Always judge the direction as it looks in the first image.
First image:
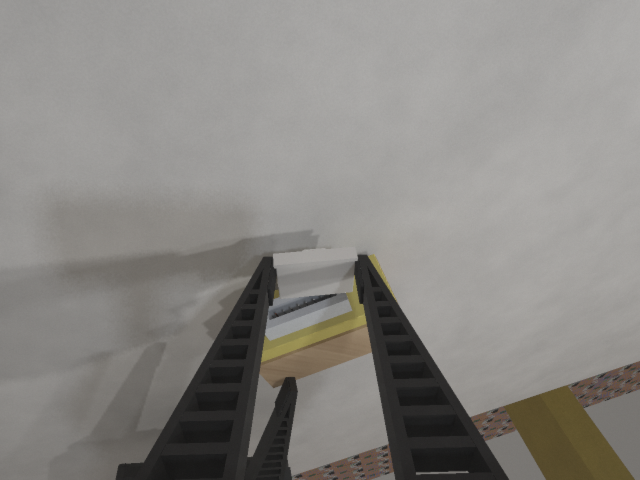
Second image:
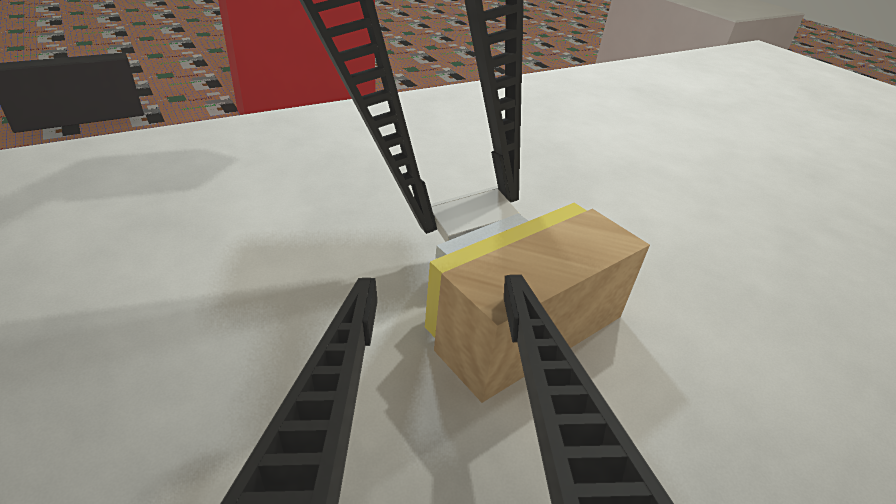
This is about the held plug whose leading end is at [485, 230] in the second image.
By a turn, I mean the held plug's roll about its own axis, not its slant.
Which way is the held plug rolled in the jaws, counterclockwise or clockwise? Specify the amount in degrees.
5° counterclockwise

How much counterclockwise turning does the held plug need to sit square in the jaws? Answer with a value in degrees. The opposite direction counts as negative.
-5
